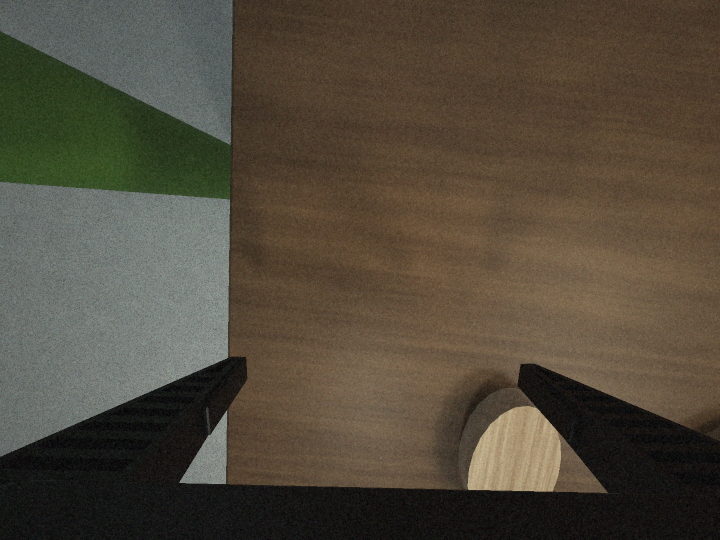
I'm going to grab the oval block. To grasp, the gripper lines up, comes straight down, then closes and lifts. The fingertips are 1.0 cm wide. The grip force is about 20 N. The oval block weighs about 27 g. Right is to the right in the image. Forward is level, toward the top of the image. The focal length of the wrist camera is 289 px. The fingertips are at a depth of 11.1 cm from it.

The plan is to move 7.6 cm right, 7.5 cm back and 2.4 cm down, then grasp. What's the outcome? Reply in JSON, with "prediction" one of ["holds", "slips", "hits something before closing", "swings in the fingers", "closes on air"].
{"prediction": "closes on air"}

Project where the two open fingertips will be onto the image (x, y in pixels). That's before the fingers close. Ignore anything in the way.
(424, 475) and (625, 480)

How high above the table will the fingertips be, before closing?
1.8 cm

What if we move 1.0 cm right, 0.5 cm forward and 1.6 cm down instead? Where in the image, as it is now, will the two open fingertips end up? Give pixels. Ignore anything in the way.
(282, 338) and (522, 344)

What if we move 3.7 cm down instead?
(275, 328) and (479, 333)

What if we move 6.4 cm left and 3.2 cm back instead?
(96, 438) and (352, 444)

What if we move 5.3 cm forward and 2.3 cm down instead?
(258, 225) and (503, 231)
